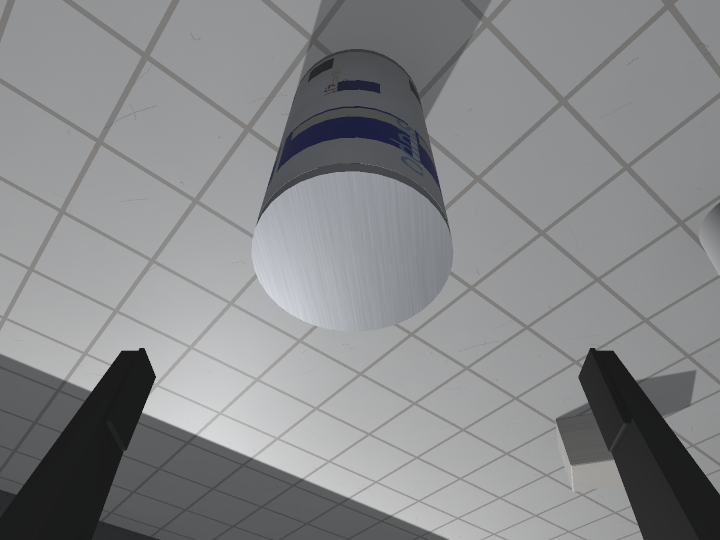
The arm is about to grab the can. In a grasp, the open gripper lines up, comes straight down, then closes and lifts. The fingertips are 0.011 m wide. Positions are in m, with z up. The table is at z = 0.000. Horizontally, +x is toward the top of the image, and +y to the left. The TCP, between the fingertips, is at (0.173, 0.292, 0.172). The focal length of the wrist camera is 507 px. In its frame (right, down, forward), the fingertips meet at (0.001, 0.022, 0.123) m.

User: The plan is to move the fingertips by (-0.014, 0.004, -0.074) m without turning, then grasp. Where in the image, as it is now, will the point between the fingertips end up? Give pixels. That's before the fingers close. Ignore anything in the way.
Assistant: (353, 234)

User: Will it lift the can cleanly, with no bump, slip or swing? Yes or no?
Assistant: Yes
